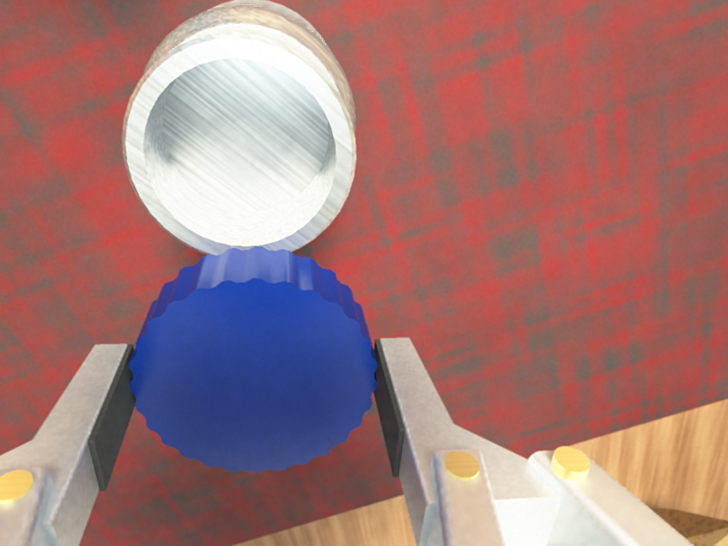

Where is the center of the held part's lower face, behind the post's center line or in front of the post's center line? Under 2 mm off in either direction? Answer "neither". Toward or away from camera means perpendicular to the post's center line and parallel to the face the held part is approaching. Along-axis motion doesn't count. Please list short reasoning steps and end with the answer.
Leading end at (258, 346), post at (241, 160)
Gap along the axis ≈ 0.4 mm
Pushed straight on, it lands at (258, 345)
Its miss has a component of 180.7 px away from the viewer
Scale that way ≈ 4.9 px/mm
Offset = 180.7 / 4.9 = 36.9 mm
=> Behind
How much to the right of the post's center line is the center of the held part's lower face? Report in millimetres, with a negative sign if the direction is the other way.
6.4
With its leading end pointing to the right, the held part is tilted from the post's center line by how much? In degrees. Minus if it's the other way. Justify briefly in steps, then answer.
Leading end at (258, 346)
10 mm back along its center line: (256, 378)
If it were straight, that would be at (256, 379)
The difference has a component of 0.1 px to the right
At about 5.55 px/mm, that's 0.1 / 5.55 = 0.0 mm
Its back end leans asin(0.0 / 10) = 0° that way
=> 0
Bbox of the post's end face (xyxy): [126, 39, 351, 259]
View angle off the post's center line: 17 degrees
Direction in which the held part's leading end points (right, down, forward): [-0.09, -0.48, 0.87]
